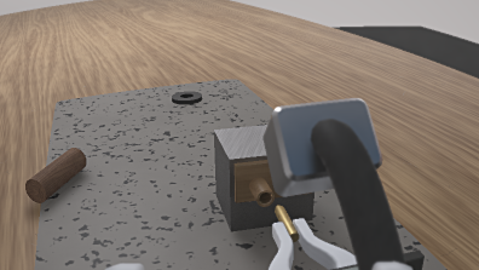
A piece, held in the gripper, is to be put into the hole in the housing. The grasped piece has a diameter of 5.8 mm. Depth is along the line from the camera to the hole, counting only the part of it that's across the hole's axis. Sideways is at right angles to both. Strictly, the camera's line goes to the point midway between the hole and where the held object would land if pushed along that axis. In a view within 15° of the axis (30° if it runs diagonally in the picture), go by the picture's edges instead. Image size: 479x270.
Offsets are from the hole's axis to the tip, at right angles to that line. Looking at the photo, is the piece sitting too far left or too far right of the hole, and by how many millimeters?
Too far right, 3 mm
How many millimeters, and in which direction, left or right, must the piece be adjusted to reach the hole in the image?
3 mm, left
